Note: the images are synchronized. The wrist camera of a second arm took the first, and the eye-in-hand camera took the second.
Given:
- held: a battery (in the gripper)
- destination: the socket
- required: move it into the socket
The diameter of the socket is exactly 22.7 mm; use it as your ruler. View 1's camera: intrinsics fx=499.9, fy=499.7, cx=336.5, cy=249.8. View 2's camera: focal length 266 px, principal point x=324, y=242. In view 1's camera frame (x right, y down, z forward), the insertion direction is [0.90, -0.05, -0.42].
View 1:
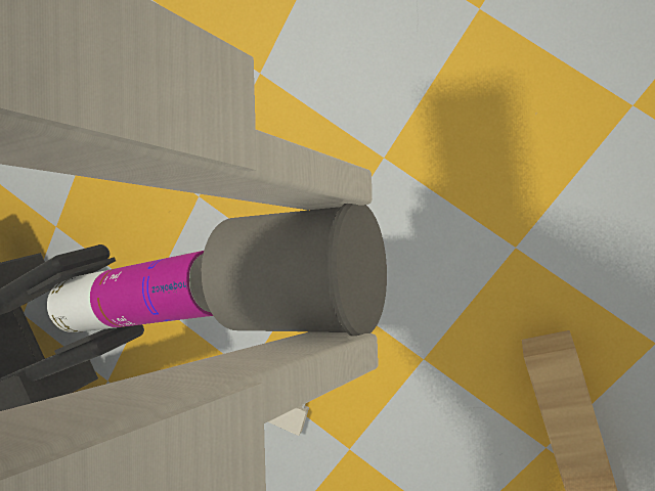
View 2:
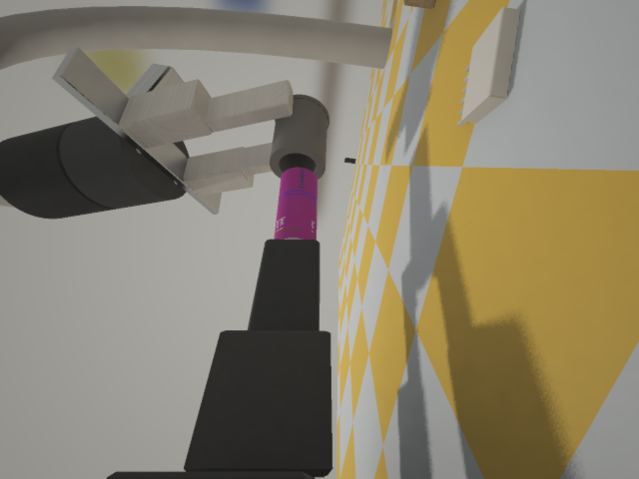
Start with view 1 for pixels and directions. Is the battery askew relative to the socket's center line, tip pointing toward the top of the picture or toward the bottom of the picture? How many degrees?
6° up

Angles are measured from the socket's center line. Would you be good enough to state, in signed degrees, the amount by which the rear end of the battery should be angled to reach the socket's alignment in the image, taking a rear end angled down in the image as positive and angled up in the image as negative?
-6°

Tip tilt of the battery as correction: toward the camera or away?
As correction, the tip should be tilted 3° away from the camera.

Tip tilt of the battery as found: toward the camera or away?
As found, the tip is tilted 3° toward the camera.

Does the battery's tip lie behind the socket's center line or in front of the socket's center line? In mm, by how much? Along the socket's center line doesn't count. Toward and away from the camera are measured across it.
2.8 mm behind

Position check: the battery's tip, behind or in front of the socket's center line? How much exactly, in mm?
2.8 mm behind
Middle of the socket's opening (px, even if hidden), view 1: x=239, y=273
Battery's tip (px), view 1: x=211, y=282
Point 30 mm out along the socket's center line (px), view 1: x=163, y=276
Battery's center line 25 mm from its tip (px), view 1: x=156, y=291
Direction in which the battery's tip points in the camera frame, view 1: [0.87, -0.15, -0.47]
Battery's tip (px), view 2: x=299, y=180
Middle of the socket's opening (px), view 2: x=297, y=166
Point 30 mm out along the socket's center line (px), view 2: x=293, y=209
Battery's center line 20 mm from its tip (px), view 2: x=297, y=208
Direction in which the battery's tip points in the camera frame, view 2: [0.00, -0.86, 0.52]
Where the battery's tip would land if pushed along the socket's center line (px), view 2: x=300, y=163
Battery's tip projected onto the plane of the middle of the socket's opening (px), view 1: x=244, y=281
